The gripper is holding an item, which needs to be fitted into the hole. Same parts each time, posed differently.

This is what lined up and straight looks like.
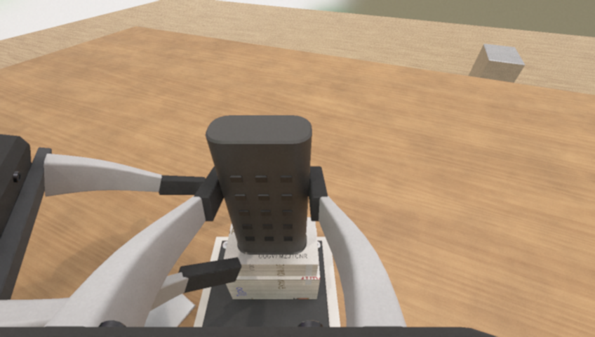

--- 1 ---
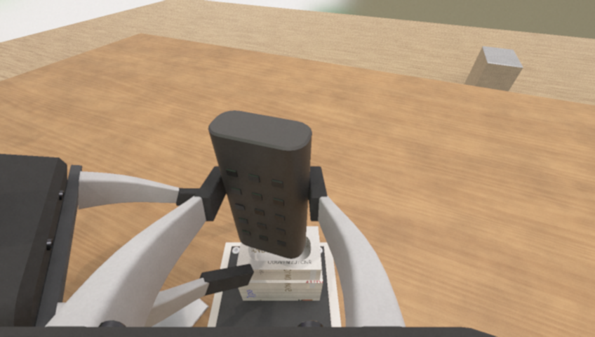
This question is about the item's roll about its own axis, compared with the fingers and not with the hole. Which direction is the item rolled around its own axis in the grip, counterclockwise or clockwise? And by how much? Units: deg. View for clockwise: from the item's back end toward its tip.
clockwise, 18.0 degrees
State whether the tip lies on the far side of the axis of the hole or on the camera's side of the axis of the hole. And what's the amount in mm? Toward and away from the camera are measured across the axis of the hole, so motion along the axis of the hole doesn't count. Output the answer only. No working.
camera's side, 5.2 mm
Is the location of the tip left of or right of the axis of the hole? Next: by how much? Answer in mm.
left, 4.5 mm
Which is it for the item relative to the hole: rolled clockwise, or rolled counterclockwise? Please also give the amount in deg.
clockwise, 18.0 degrees
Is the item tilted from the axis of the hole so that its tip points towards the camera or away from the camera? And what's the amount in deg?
0.0 degrees
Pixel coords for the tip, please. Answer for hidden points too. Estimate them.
[272, 239]
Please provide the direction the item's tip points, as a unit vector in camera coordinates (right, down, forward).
[0.00, 0.72, 0.69]
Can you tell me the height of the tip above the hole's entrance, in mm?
19.8 mm

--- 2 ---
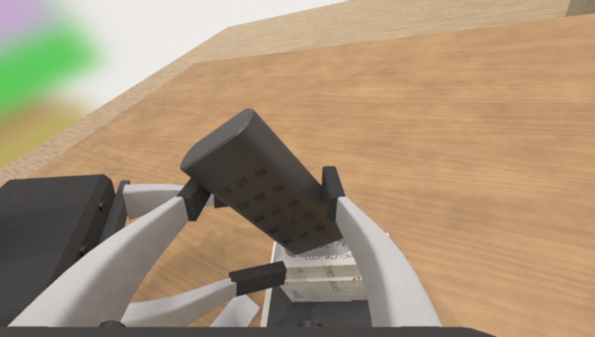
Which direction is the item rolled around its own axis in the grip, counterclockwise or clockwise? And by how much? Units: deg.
clockwise, 0.8 degrees
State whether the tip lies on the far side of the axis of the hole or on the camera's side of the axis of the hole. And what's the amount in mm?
camera's side, 1.0 mm
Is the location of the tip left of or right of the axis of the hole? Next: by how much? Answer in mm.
right, 2.0 mm
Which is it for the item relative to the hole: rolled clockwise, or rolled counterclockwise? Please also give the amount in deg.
counterclockwise, 5.1 degrees
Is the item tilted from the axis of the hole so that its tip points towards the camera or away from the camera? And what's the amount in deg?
towards, 6.6 degrees
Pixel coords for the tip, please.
[318, 233]
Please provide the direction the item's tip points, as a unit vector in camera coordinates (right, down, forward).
[0.58, 0.62, 0.54]
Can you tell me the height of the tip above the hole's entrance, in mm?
7.9 mm

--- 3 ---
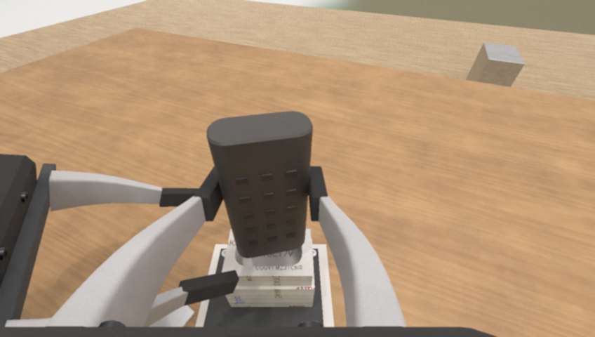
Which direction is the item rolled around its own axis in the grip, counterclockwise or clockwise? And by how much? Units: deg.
counterclockwise, 12.7 degrees
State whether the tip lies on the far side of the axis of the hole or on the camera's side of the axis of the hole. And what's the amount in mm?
far side, 0.5 mm
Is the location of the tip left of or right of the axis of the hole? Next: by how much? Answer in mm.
right, 2.4 mm
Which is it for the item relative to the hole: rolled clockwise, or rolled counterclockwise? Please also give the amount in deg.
counterclockwise, 12.7 degrees
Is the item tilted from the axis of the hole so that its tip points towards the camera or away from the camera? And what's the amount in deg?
towards, 1.8 degrees
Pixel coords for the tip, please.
[271, 240]
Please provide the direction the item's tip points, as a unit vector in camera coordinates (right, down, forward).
[-0.01, 0.74, 0.67]
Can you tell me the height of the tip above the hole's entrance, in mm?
11.5 mm

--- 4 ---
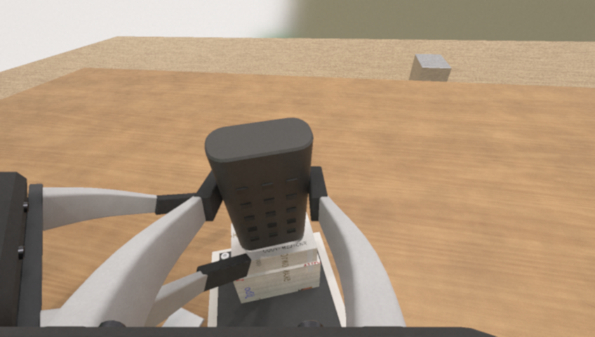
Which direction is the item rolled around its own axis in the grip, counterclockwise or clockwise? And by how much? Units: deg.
counterclockwise, 13.5 degrees
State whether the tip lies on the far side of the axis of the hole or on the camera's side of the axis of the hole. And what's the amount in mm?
camera's side, 5.4 mm
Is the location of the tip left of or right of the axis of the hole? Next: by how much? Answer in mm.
right, 0.1 mm
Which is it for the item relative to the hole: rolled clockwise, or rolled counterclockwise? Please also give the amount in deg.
counterclockwise, 2.0 degrees
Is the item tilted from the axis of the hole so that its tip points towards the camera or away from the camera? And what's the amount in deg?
away, 11.7 degrees
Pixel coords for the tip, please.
[271, 232]
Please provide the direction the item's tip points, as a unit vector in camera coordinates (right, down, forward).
[-0.01, 0.64, 0.77]
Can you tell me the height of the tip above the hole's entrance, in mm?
10.5 mm
